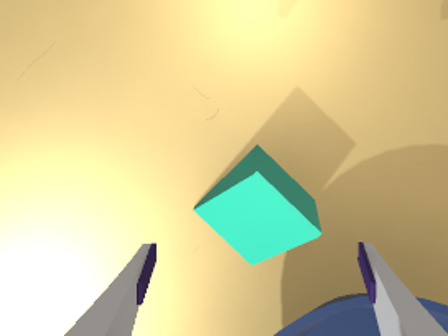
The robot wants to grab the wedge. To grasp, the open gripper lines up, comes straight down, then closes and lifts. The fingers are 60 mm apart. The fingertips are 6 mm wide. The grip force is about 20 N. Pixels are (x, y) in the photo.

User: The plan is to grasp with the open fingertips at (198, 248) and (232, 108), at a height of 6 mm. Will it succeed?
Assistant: No
